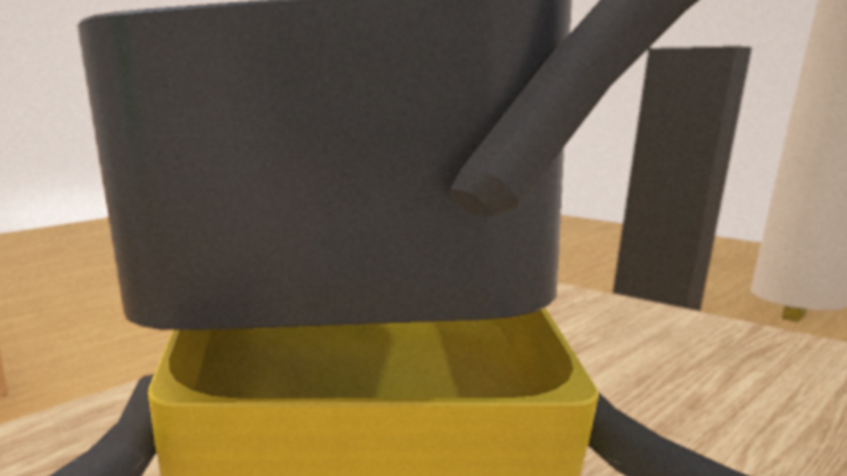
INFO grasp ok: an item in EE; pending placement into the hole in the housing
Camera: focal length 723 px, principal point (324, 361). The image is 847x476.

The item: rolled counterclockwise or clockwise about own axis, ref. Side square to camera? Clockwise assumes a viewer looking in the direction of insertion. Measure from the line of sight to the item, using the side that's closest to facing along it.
Clockwise

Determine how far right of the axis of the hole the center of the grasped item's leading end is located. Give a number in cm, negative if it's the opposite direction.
-0.35

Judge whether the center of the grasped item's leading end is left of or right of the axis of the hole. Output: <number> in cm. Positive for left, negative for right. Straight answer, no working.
0.35
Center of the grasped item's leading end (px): (342, 271)
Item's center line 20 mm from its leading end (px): (335, 138)
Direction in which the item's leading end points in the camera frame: [0.06, 0.94, 0.34]

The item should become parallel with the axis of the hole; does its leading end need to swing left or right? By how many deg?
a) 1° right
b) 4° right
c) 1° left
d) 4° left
d

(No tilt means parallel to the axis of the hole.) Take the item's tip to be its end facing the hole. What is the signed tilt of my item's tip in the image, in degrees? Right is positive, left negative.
4°

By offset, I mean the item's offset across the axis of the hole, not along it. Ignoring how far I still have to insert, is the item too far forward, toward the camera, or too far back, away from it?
It's too far forward.

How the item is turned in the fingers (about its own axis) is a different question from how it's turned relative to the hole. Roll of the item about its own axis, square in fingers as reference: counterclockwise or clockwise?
Clockwise

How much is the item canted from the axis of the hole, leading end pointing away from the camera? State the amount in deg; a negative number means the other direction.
-9

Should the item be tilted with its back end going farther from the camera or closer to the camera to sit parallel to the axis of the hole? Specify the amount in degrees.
9° closer

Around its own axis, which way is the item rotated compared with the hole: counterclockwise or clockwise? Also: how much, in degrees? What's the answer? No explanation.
4° clockwise
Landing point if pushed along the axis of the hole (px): (342, 314)
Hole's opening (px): (363, 305)
